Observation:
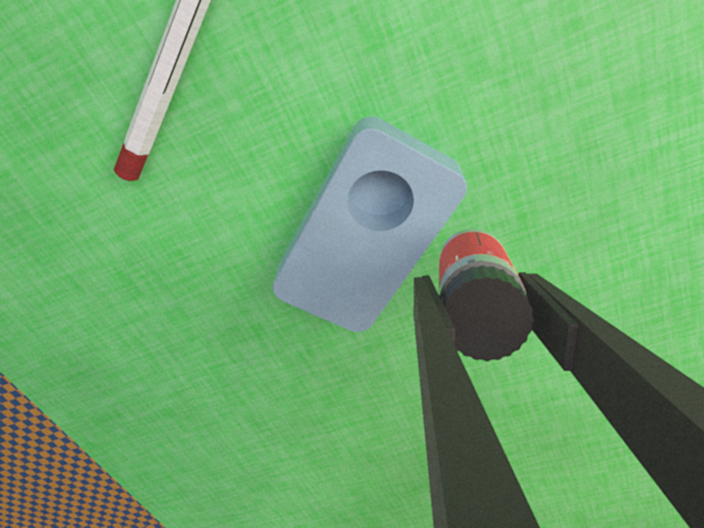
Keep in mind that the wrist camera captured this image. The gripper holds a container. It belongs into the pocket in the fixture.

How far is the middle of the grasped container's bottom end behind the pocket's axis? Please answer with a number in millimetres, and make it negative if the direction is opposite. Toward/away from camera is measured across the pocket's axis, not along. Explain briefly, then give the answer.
Leading end at [471, 259], pocket at [380, 201]
Gap along the axis ≈ 17.6 mm
Pushed straight in, it lands at [464, 237]
Its miss has a component of 51.7 px away from the viewer
Scale that way ≈ 2.21 px/mm
Offset = 51.7 / 2.21 = 23.4 mm
=> 23.4
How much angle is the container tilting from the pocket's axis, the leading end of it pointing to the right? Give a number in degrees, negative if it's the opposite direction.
4
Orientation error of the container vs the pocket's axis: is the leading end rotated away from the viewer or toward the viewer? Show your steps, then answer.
Leading end at [471, 259]
50 mm back along its center line: [482, 301]
If it were straight, that would be at [500, 346]
The difference has a component of 41.4 px toward the viewer
At about 2.66 px/mm, that's 41.4 / 2.66 = 15.6 mm
Its tail end leans asin(15.6 / 50) = 18° that way, so its leading end points away from the viewer
=> Away
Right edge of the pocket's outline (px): [413, 194]
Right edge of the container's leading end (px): [499, 254]
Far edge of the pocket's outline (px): [387, 230]
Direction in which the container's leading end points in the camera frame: [0.16, -0.25, 0.95]
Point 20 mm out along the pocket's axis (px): [381, 225]
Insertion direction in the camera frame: [0.03, -0.53, 0.85]
